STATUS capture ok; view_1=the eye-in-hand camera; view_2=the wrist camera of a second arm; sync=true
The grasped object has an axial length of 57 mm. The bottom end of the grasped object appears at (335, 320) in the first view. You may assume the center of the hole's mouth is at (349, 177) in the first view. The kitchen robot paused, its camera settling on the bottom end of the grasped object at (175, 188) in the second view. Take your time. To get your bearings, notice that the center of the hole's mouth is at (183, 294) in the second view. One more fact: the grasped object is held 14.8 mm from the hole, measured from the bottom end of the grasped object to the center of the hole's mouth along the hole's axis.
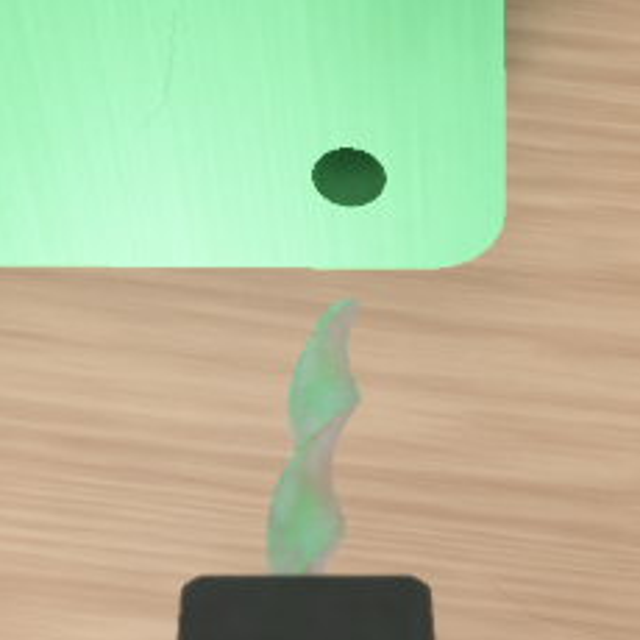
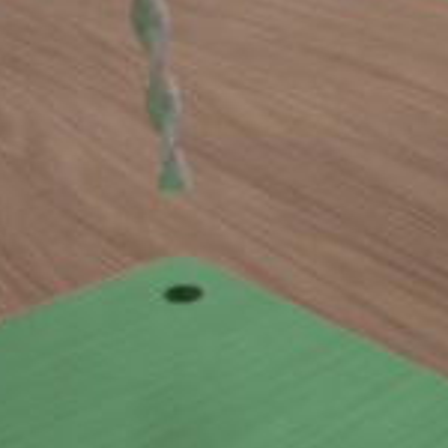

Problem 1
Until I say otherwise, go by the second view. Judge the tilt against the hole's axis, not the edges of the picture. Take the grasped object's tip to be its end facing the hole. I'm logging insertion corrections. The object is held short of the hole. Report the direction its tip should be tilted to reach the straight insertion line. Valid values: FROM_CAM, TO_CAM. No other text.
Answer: TO_CAM
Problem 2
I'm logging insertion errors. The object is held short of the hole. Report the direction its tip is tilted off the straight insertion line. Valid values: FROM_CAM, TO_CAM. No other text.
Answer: FROM_CAM
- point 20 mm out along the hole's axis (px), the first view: (323, 378)
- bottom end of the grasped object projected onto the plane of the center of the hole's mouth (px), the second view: (182, 293)
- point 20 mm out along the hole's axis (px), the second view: (174, 149)
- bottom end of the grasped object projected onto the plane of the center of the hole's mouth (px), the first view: (353, 178)
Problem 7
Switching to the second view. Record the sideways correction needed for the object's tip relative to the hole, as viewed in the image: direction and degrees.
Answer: Left, 5°
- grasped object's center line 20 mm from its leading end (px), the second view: (151, 36)
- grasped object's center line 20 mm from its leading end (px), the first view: (303, 548)
